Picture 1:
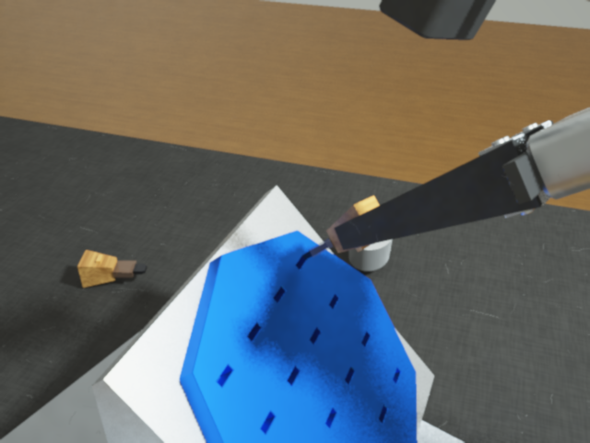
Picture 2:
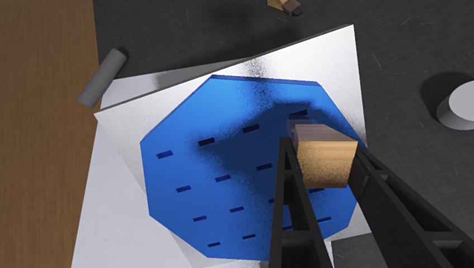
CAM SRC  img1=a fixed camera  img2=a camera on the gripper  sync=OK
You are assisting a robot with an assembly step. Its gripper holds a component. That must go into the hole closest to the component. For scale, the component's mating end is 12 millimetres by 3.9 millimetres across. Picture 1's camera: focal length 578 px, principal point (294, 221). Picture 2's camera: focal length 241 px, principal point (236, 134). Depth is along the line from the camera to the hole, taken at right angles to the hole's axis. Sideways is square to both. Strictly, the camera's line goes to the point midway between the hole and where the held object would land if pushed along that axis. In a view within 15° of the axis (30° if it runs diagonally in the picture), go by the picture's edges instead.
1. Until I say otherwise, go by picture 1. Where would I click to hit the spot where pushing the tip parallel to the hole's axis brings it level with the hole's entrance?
(297, 261)

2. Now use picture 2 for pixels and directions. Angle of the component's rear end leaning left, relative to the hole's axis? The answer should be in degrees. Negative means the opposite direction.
0

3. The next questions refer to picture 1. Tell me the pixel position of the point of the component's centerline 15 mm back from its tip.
(323, 246)

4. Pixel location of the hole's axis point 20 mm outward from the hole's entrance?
(322, 250)

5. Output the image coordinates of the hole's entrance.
(301, 262)

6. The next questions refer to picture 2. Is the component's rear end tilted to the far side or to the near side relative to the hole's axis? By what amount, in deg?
0 degrees

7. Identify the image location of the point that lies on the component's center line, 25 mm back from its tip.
(306, 134)

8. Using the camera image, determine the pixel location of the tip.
(296, 117)

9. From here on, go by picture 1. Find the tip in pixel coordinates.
(307, 255)

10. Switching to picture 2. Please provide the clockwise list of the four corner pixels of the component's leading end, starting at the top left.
(290, 115), (303, 115), (303, 119), (290, 119)

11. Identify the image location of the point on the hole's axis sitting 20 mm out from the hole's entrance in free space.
(305, 126)

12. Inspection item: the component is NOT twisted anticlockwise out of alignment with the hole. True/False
True

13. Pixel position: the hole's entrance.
(298, 114)

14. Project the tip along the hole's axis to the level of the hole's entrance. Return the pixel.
(294, 112)

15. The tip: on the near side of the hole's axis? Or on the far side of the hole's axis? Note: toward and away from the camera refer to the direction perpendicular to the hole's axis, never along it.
Near side

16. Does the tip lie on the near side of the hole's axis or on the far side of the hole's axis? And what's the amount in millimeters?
3.5 mm to the near side

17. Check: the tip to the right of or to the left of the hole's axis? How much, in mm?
1.7 mm left

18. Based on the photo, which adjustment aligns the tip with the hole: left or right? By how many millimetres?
1.7 mm right

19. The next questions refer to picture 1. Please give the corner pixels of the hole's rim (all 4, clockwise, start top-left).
(303, 254), (306, 259), (299, 270), (295, 265)

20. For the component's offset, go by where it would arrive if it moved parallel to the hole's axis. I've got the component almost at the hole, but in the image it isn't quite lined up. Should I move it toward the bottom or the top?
bottom

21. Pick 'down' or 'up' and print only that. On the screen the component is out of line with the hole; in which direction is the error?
up
